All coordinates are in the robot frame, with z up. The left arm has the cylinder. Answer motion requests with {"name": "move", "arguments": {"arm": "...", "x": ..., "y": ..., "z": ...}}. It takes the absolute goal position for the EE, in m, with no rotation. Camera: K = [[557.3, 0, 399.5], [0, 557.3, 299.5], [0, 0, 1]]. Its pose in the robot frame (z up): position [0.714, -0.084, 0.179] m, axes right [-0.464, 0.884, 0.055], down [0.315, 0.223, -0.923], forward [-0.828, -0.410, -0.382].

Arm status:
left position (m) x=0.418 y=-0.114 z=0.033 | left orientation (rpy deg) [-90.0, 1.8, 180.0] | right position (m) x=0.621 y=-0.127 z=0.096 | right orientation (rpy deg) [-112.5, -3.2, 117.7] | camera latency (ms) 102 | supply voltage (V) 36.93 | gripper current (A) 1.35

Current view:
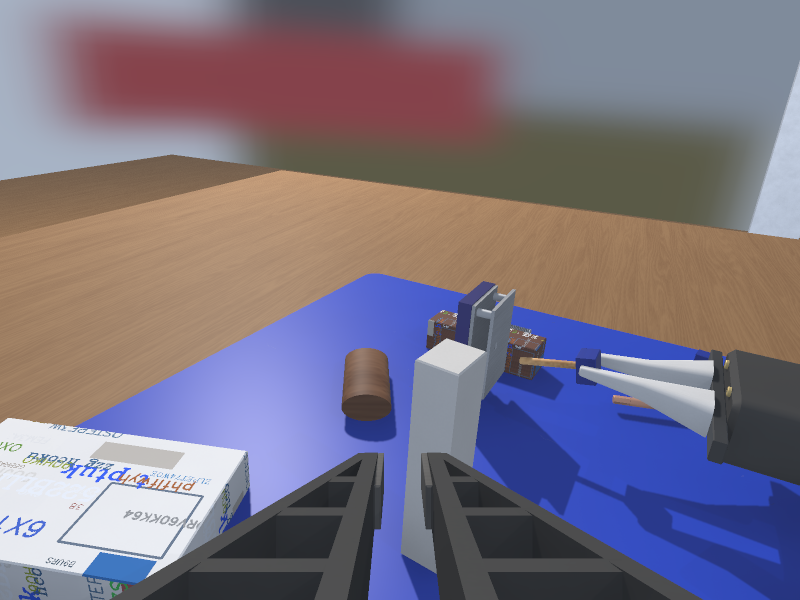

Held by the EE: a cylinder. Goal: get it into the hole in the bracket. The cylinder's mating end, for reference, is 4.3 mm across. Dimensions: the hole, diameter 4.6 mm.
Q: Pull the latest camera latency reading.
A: 102 ms

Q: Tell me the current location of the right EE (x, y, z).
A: x=0.621 y=-0.127 z=0.096
